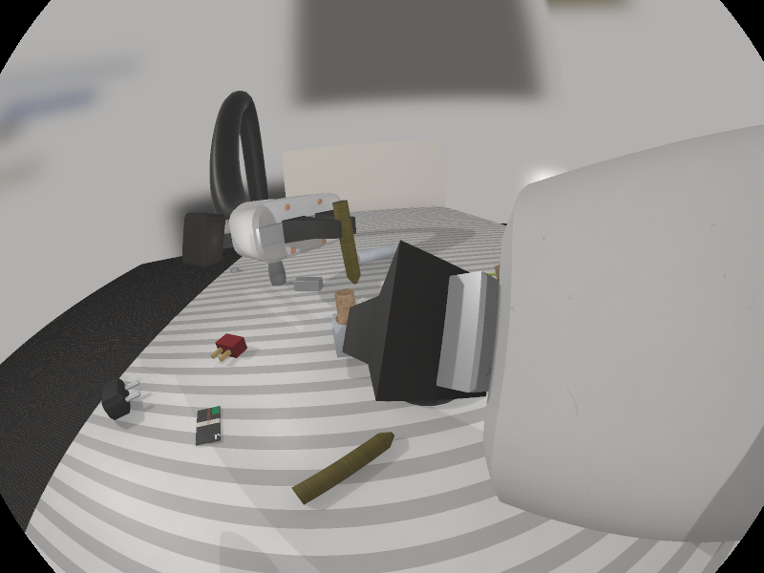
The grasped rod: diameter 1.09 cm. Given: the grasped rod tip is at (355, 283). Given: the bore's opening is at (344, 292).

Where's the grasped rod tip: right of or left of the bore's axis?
Right
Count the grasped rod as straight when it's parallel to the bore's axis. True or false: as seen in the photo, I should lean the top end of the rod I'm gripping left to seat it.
False
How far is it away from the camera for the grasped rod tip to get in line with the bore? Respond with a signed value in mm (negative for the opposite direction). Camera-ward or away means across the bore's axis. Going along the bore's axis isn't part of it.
+2.0
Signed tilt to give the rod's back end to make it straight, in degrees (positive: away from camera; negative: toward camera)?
+5°
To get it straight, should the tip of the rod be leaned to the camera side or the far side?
Lean it 5° to the camera side.
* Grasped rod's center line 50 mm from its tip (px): (343, 221)
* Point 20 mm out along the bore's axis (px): (341, 268)
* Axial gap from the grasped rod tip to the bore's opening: 7.5 mm
